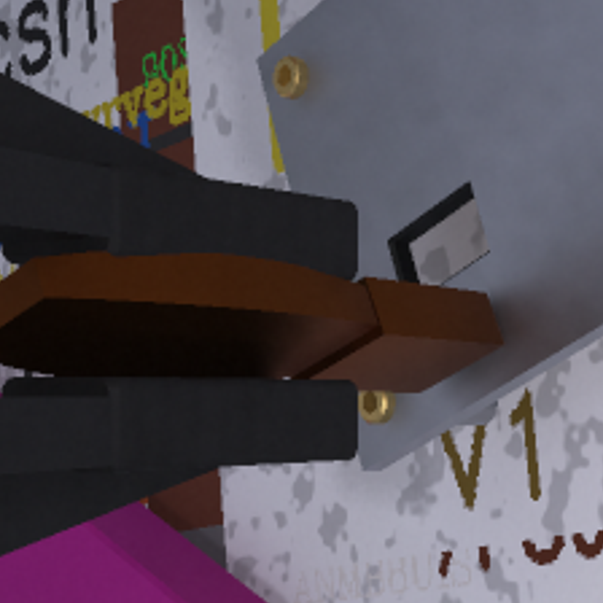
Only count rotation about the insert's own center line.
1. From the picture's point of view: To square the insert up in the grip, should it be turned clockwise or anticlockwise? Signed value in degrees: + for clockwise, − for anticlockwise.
24
